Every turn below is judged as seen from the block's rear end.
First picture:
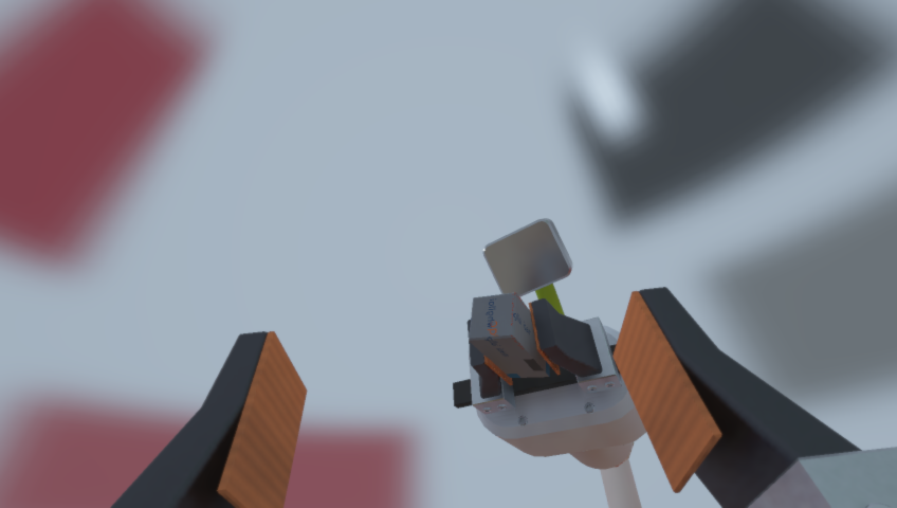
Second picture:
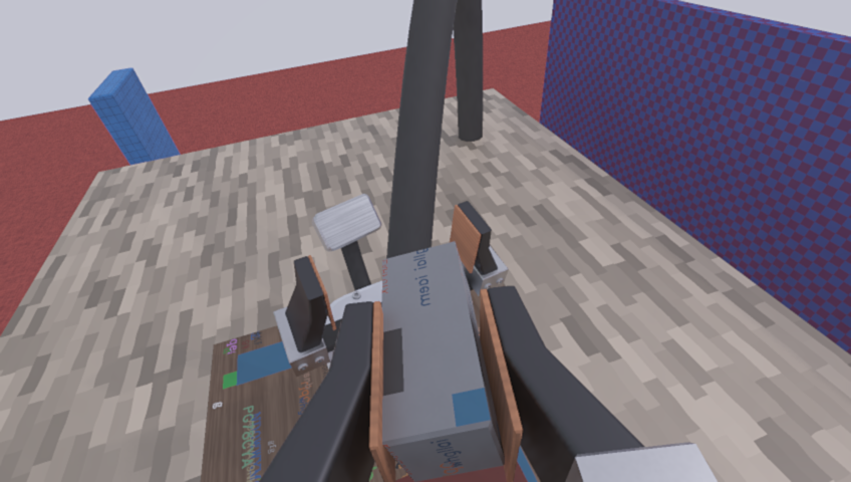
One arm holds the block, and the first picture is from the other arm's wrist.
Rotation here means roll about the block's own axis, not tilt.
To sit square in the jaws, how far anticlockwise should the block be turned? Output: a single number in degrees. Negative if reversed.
-11
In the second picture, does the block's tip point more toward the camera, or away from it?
Away
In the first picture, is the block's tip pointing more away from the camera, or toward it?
Toward
